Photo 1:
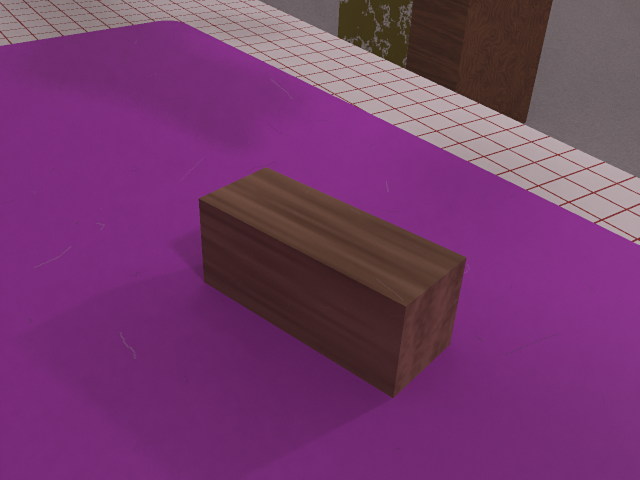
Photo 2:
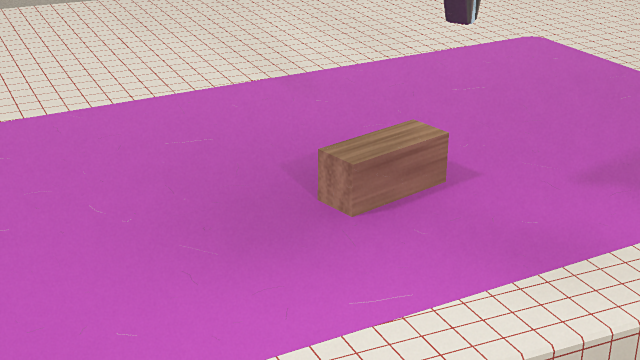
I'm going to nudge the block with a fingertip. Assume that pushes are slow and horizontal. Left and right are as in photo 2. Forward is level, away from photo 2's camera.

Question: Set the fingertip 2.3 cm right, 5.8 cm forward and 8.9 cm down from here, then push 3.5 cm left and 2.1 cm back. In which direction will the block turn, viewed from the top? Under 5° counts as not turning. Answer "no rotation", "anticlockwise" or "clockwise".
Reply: no rotation
